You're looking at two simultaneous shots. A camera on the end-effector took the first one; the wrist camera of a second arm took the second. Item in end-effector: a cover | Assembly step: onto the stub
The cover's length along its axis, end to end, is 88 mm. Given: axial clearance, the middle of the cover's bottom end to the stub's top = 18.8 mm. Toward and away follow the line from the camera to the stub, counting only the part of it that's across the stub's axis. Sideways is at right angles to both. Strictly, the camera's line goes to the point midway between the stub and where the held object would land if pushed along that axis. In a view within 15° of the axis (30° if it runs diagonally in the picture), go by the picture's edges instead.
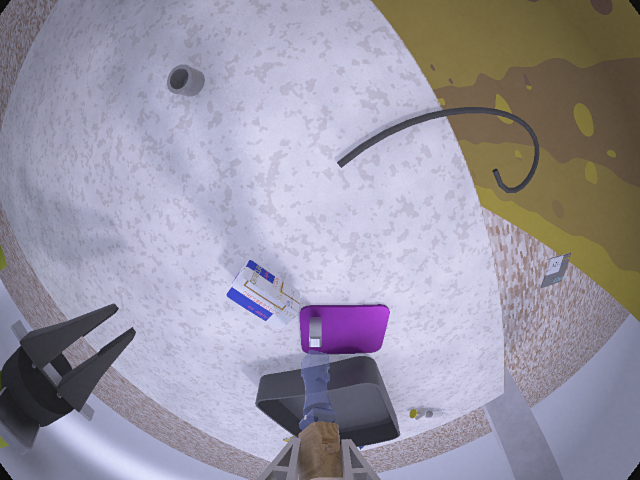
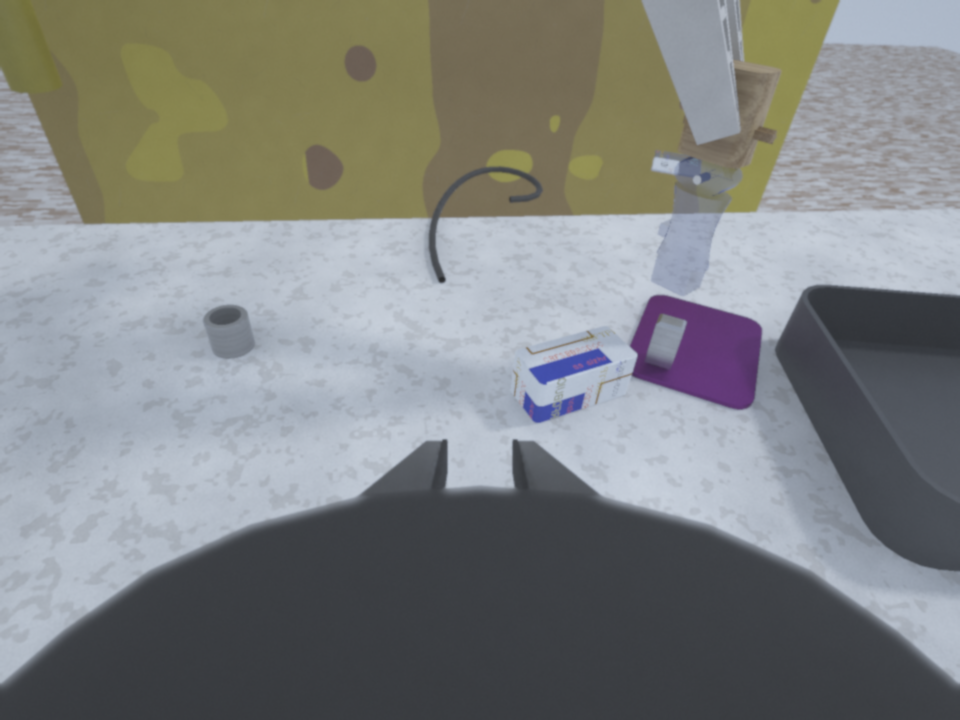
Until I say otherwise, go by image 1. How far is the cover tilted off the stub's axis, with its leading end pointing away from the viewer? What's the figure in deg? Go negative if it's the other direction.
1
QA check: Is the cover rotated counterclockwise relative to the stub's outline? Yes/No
No
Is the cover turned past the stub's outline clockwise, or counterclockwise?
clockwise
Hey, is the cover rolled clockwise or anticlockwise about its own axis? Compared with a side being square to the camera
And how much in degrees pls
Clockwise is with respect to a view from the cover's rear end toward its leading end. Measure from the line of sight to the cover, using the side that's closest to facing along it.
25° clockwise
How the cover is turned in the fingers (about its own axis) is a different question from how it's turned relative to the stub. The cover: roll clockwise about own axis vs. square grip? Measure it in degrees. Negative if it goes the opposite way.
24
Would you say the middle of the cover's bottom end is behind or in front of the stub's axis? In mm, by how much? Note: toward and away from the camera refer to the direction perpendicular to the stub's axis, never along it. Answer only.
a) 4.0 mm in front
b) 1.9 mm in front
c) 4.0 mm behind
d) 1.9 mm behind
a
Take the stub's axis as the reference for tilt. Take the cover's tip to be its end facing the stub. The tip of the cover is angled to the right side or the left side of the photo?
It is angled to the left side.
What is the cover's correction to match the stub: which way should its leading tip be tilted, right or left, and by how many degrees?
Right, 3 degrees
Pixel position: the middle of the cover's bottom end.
(314, 358)
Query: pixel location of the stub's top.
(315, 343)
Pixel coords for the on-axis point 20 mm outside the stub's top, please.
(314, 363)
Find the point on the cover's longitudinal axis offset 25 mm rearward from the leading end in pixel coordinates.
(315, 387)
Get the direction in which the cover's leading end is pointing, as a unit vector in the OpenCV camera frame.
[-0.04, -0.38, 0.92]
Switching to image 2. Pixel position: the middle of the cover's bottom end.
(674, 284)
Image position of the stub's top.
(672, 320)
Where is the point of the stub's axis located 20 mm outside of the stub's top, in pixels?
(684, 284)
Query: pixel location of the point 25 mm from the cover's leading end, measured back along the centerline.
(690, 231)
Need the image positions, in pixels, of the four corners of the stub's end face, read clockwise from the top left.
(663, 314), (684, 320), (681, 327), (660, 321)
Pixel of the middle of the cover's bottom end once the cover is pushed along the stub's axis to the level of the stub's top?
(663, 318)
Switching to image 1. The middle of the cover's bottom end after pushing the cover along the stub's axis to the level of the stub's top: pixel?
(315, 339)
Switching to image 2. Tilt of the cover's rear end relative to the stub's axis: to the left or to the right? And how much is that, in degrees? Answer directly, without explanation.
1° left
